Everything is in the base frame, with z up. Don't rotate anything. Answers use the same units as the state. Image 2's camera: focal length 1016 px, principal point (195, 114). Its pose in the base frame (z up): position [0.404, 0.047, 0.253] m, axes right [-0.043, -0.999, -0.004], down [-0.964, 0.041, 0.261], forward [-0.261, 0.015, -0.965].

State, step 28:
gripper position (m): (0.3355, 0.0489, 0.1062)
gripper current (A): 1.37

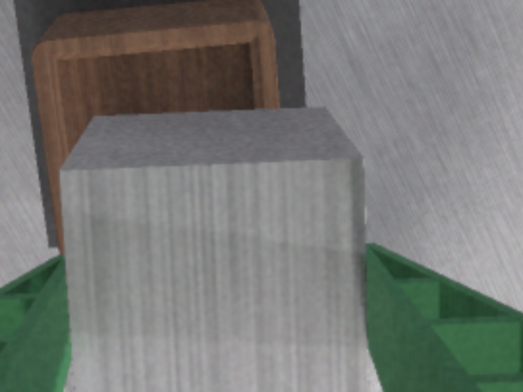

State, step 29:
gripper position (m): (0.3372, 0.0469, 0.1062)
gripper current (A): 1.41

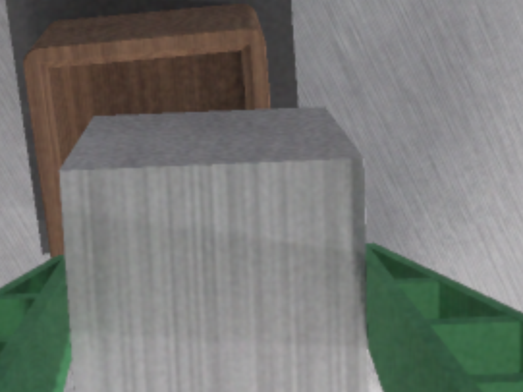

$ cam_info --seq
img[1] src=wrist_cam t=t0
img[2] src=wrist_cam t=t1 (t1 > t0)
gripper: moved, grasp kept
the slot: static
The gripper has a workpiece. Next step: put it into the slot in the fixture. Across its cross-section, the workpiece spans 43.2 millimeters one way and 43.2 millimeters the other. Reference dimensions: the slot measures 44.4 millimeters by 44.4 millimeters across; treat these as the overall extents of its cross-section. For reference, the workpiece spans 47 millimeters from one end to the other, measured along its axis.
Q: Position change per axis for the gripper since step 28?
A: (0.0017, -0.0020, 0.0000)
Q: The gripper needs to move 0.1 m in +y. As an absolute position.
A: (0.3372, 0.1469, 0.1062)
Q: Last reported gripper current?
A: 1.41 A
